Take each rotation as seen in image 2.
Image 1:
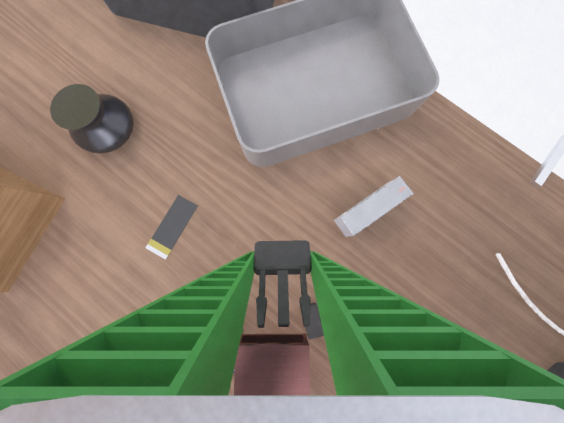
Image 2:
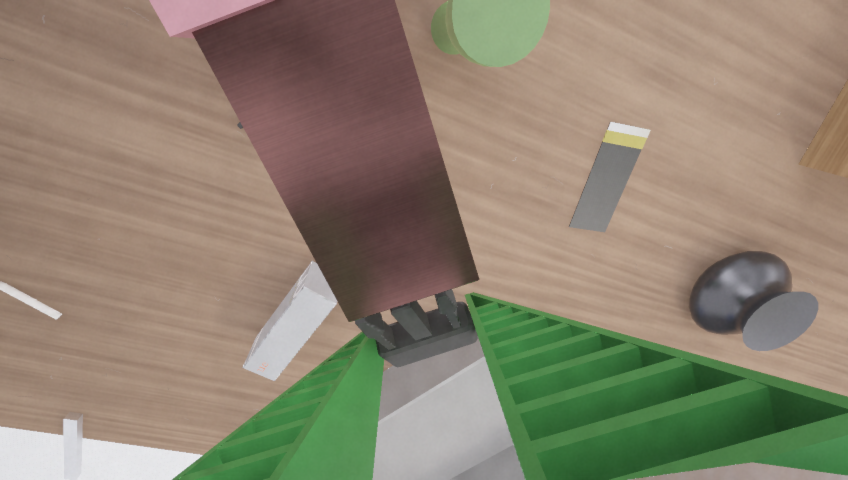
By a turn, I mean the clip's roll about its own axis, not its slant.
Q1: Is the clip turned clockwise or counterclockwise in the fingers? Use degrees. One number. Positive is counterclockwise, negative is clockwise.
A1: 0
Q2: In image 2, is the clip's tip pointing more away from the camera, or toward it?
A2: toward
